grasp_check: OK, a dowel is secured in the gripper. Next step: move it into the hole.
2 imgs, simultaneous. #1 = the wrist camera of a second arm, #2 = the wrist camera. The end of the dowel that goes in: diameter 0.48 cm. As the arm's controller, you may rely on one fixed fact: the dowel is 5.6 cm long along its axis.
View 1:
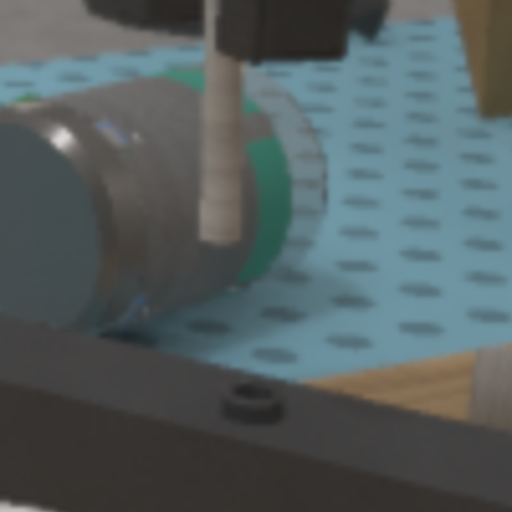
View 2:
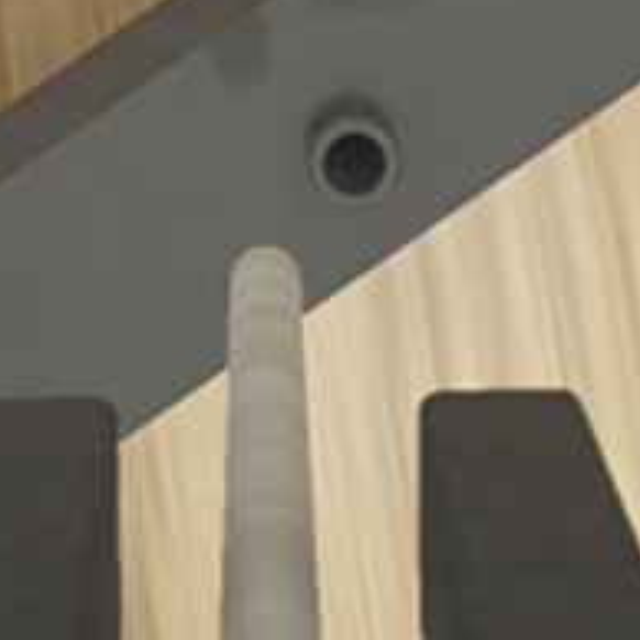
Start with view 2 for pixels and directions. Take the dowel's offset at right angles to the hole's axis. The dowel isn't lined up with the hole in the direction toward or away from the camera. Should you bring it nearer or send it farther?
Nearer
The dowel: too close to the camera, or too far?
Too far
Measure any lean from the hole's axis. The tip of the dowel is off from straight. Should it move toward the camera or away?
away
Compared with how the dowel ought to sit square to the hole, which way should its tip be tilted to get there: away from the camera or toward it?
Away from the camera
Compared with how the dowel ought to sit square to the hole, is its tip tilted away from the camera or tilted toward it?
Toward it
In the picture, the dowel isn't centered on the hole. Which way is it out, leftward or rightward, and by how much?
Leftward, 7 mm
